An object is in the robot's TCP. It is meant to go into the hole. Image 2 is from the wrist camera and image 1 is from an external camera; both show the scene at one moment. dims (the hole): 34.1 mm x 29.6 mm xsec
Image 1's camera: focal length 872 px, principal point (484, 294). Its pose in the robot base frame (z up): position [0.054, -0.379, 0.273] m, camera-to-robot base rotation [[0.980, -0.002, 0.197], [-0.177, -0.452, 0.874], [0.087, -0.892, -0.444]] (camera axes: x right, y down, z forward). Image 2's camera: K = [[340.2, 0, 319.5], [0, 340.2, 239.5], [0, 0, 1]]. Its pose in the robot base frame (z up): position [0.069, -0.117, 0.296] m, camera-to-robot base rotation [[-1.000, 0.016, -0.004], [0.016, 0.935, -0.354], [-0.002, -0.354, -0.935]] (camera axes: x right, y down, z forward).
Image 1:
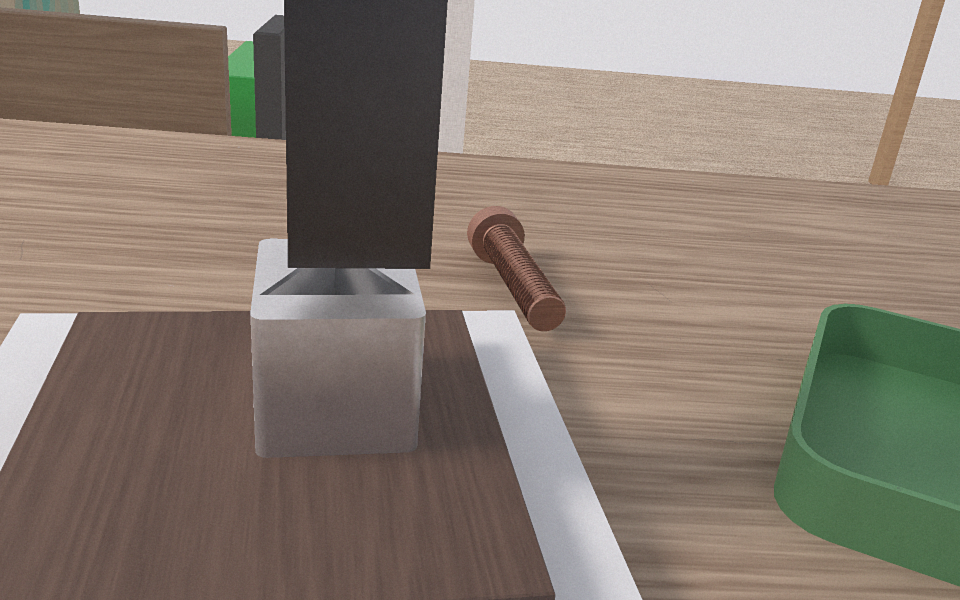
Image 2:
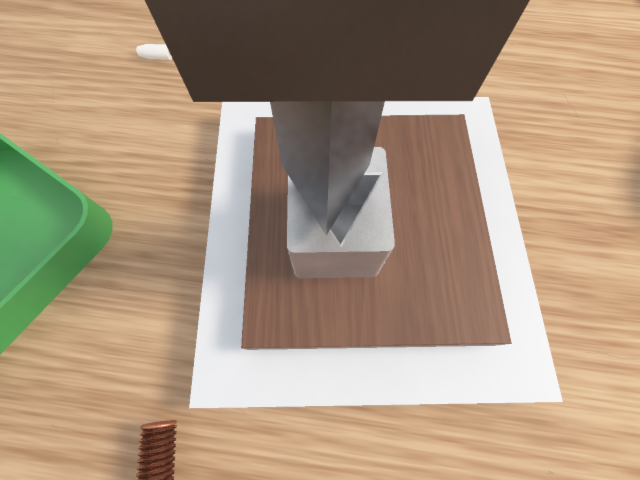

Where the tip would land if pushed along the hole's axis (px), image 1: (358, 276)
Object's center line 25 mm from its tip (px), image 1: (361, 154)
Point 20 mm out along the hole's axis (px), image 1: (338, 200)
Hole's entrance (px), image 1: (337, 275)
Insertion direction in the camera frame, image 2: [0.00, 0.35, 0.94]
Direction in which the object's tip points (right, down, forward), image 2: [0.00, 0.35, 0.94]
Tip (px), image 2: (325, 187)

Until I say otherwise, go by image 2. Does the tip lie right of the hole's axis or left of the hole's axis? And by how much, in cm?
0.51 cm left
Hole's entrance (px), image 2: (338, 196)
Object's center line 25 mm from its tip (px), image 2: (327, 146)
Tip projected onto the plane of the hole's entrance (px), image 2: (325, 195)
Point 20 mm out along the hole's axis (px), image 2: (341, 168)
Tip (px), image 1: (358, 251)
